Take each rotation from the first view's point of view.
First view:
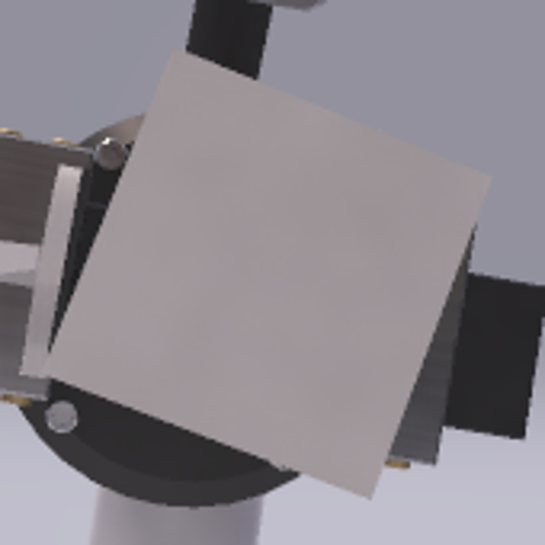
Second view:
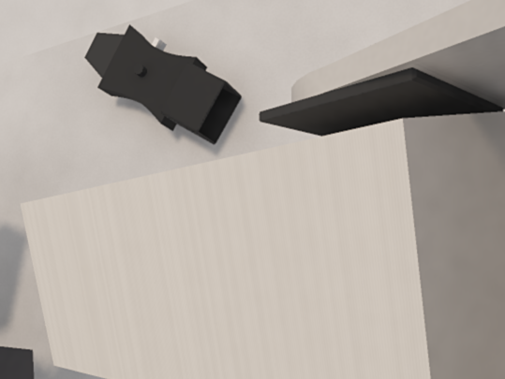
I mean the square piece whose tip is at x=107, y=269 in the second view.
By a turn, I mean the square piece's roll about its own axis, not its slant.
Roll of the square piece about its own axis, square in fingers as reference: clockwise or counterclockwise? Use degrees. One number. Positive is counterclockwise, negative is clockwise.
-11
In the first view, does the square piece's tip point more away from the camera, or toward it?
toward
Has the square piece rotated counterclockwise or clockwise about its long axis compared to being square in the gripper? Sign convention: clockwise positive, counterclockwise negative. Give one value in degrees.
+11
